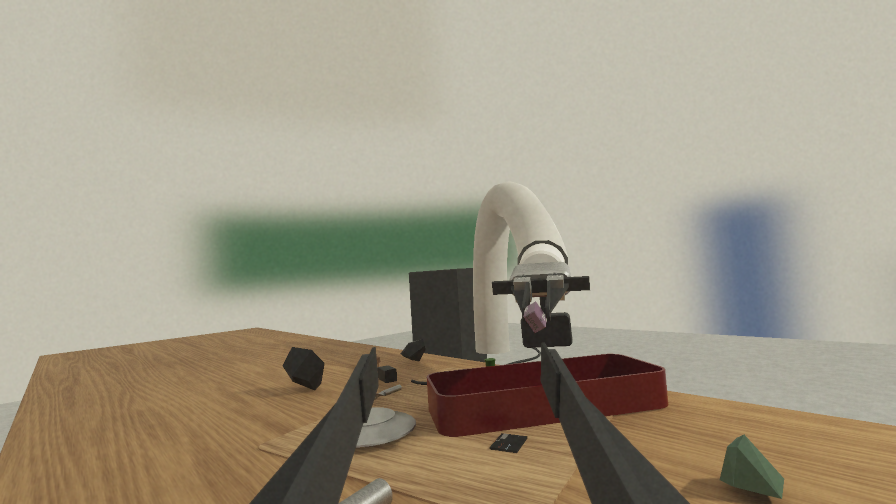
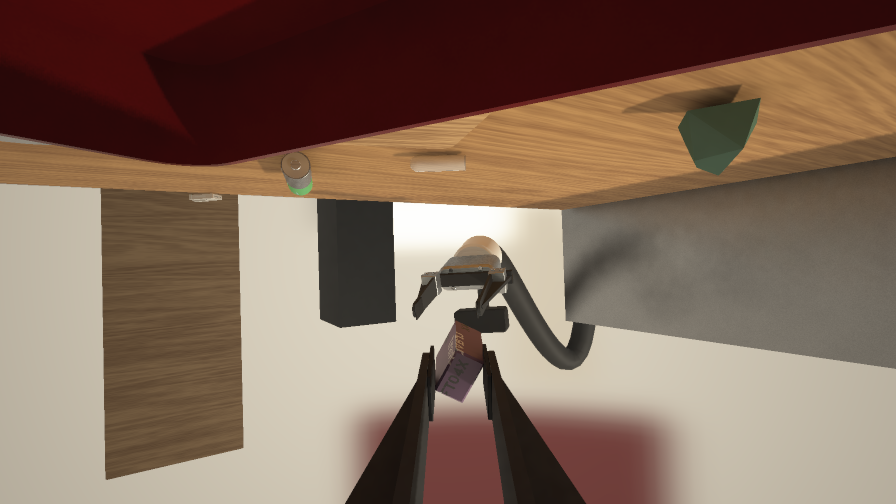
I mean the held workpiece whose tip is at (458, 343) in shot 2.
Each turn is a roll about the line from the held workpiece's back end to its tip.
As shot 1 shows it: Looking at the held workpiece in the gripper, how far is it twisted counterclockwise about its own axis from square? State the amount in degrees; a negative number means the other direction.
29
